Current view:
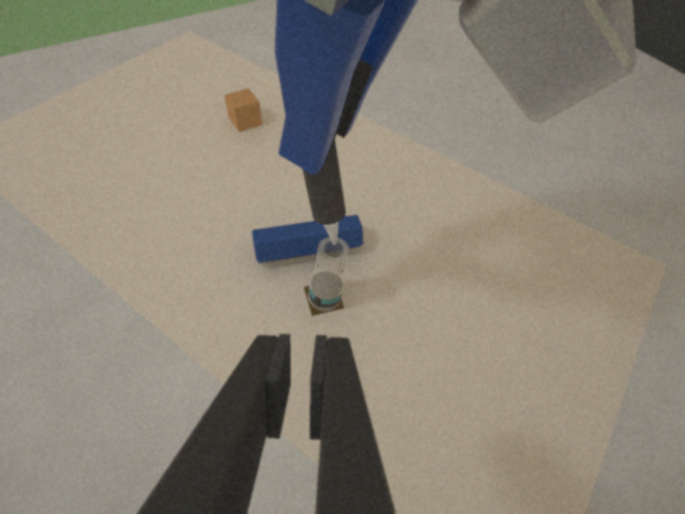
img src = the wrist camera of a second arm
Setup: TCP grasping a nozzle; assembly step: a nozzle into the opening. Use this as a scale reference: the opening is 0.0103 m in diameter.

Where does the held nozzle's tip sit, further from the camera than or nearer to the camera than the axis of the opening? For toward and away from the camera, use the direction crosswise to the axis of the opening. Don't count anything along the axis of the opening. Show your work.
Tip at (334, 243), opening at (333, 249)
Gap along the axis ≈ 1.4 mm
Pushed straight in, it lands at (334, 245)
Its miss has a component of 4.1 px further from the camera
Scale that way ≈ 1.56 px/mm
Offset = 4.1 / 1.56 = 2.6 mm
Answer: further
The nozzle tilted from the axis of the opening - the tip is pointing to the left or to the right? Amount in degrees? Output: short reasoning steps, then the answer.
Tip at (334, 243)
30 mm back along its center line: (325, 194)
If it were straight, that would be at (343, 201)
The difference has a component of 18.8 px to the left
At about 2.23 px/mm, that's 18.8 / 2.23 = 8.4 mm
Its tail end leans asin(8.4 / 30) = 16° that way, so its tip points to the right
Answer: 16 degrees right
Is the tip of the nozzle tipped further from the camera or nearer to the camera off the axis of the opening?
nearer
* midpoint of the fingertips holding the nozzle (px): (317, 139)
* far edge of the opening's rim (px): (335, 241)
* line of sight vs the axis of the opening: 38 degrees
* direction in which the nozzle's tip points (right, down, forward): [0.14, 0.72, 0.68]
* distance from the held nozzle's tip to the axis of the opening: 2.6 mm
